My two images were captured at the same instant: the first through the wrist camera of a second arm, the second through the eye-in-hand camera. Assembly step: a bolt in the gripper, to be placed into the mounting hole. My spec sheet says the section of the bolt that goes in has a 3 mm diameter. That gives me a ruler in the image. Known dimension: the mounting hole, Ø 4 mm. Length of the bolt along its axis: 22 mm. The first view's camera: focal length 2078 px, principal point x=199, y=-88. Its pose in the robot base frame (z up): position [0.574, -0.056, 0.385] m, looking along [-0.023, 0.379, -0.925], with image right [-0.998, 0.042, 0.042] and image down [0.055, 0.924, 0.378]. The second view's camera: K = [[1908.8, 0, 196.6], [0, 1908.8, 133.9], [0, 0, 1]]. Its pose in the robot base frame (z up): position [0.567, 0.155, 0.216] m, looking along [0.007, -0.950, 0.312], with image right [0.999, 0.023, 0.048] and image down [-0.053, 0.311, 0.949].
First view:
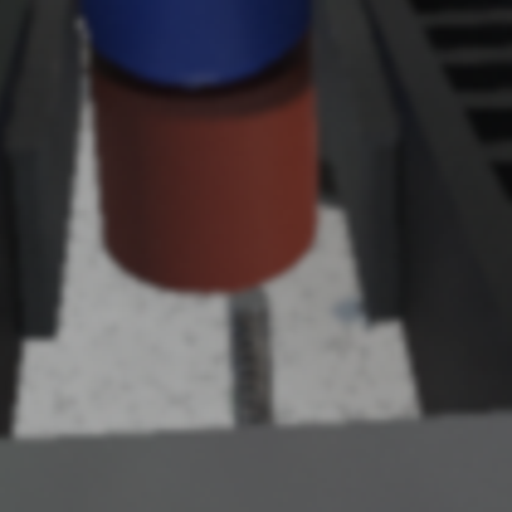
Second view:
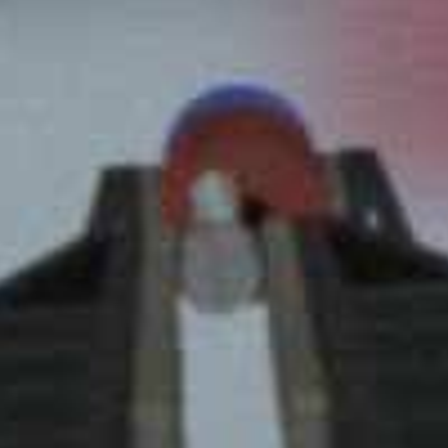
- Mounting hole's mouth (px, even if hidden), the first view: x=209, y=231
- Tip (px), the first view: x=247, y=296
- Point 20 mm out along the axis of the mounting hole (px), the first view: x=223, y=469
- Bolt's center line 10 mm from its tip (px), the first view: x=253, y=409
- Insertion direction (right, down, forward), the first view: [-0.05, -0.88, -0.47]
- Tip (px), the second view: x=215, y=189
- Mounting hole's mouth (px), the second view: x=247, y=223
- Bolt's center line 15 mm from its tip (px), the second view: x=218, y=245
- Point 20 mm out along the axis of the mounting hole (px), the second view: x=256, y=299
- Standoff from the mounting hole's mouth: 9.6 mm
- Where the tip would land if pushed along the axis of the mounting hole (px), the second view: x=213, y=159
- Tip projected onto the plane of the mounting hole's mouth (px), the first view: x=242, y=179
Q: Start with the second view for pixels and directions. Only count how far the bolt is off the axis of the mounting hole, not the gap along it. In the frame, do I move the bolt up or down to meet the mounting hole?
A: down
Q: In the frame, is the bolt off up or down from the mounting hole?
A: up
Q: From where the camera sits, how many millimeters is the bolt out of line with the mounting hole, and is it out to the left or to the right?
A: 2.7 mm, to the left
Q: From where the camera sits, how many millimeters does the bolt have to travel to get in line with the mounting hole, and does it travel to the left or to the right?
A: 2.7 mm, to the right
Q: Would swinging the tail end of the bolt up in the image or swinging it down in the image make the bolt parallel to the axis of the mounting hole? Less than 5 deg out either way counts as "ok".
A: ok
